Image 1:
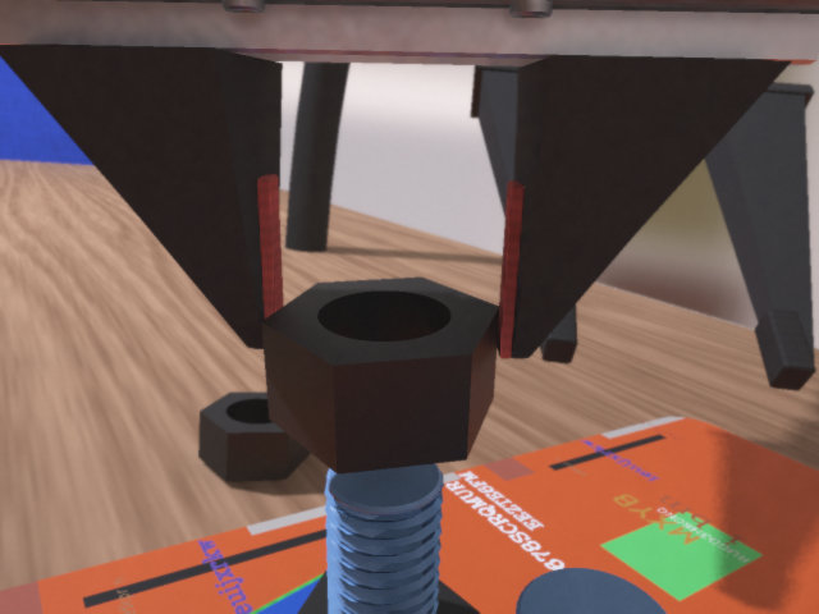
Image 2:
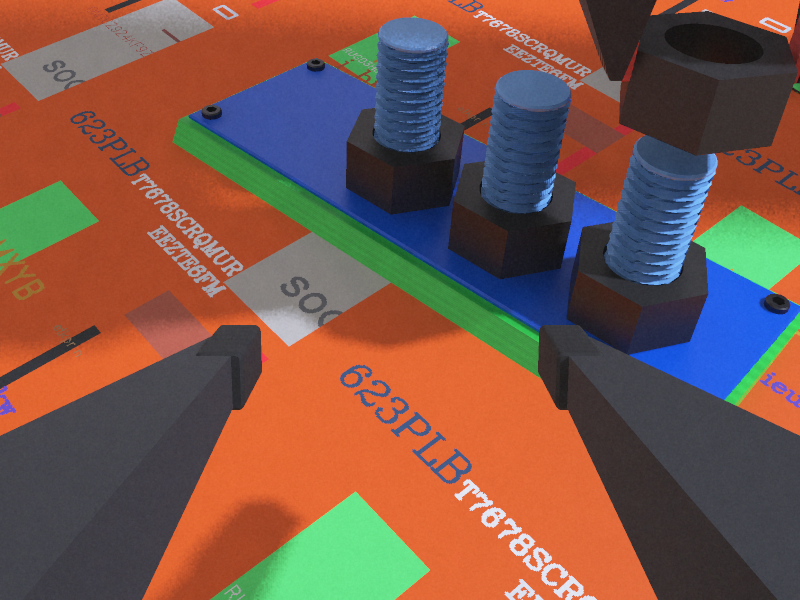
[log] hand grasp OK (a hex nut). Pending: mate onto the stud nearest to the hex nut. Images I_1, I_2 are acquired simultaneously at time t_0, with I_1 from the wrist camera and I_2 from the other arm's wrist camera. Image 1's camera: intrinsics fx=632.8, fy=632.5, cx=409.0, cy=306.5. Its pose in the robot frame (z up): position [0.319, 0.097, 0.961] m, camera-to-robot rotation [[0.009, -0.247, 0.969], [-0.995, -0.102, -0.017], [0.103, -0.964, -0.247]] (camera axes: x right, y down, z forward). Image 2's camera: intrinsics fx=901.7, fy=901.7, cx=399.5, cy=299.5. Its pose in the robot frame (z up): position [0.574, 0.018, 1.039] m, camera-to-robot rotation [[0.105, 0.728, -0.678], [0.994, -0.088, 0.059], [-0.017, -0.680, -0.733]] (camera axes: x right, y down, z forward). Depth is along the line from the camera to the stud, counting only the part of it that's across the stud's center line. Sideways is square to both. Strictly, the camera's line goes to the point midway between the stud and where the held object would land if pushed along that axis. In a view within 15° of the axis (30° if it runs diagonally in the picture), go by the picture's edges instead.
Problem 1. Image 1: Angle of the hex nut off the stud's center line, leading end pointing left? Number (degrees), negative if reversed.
-1
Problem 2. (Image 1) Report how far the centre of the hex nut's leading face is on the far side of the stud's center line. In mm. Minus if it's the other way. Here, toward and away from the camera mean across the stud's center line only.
2
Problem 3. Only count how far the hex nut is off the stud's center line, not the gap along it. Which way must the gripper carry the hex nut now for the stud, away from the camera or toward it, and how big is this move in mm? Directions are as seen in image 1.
Toward the camera, 2 mm.
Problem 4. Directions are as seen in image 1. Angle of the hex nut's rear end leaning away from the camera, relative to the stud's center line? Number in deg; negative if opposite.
-3
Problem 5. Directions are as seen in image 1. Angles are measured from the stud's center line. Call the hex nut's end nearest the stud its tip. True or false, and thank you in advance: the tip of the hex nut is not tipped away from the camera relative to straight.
False
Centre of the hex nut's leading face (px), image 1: [385, 409]
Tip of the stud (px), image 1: [384, 473]
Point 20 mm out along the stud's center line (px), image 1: [385, 362]
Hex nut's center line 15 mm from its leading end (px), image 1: [384, 325]
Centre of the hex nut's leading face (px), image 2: [692, 116]
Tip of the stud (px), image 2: [676, 152]
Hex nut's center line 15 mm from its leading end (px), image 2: [710, 52]
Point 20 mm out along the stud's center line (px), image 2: [700, 74]
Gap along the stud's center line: 11 mm
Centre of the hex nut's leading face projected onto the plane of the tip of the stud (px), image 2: [679, 157]
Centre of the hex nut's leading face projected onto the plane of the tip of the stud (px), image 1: [384, 467]
